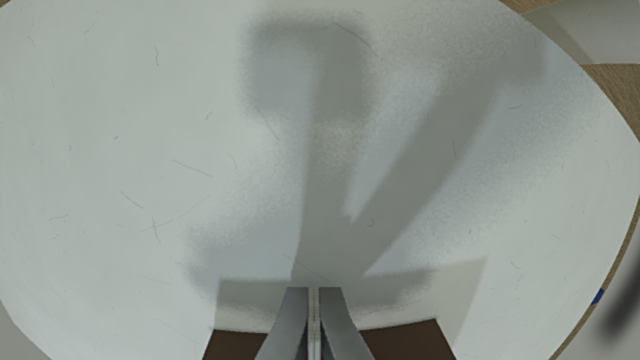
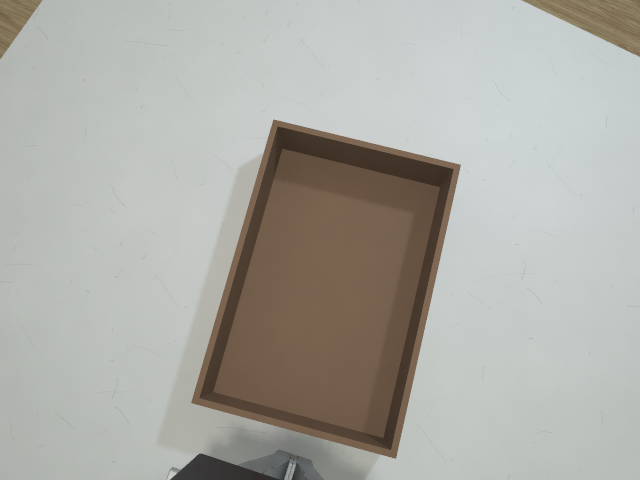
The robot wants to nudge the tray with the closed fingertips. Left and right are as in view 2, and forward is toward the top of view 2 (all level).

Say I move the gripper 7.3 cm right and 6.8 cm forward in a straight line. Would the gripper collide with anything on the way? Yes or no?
Yes
